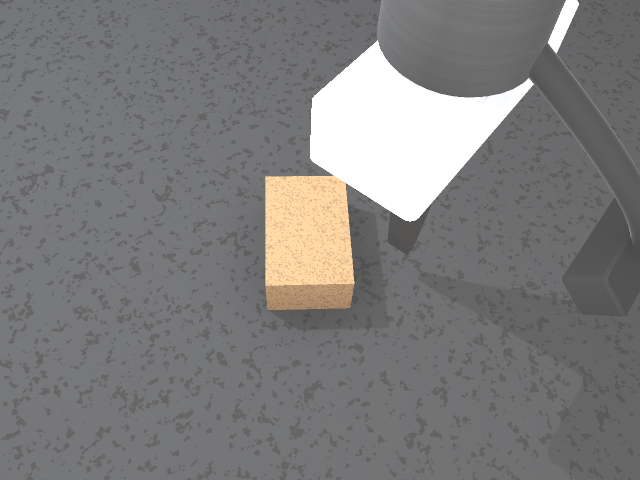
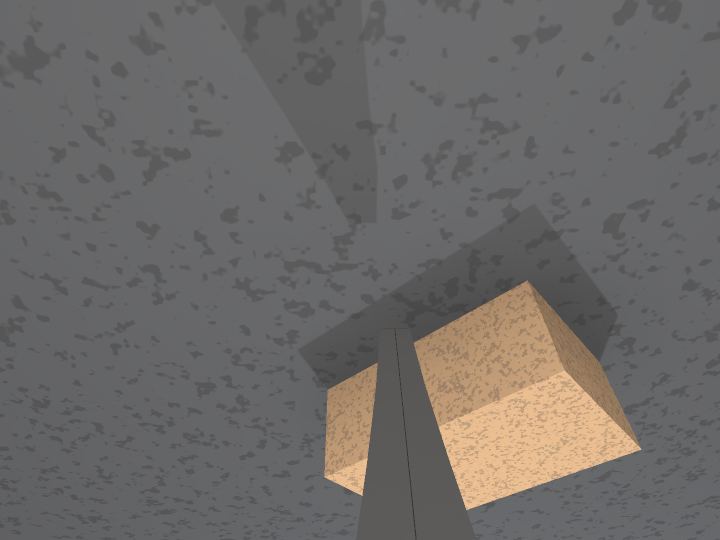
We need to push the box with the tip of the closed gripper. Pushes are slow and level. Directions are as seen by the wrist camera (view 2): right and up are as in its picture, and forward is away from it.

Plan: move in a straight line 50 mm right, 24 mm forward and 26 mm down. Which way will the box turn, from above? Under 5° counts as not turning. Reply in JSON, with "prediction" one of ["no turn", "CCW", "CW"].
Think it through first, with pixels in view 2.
The push goes from (393, 344) to (548, 415).
In view 2, it goes mostly right.
The center of mass is at (469, 416). Projected to the push's height, it's at (475, 448).
The push's line passes above the center of mass.
Pushing right, above the center of mass, turns it clockwise.
Answer: {"prediction": "CW"}
